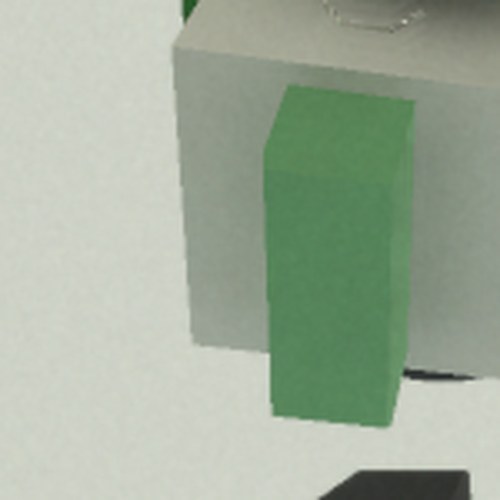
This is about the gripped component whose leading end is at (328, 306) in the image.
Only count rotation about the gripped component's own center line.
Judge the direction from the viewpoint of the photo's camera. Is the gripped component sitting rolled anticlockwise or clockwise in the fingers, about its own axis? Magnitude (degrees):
Clockwise, 4.1°
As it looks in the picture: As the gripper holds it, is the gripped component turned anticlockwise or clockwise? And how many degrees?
Clockwise, 4.1°
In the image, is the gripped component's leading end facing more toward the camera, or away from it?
Toward
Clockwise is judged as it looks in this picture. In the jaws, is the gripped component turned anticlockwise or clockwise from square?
Clockwise
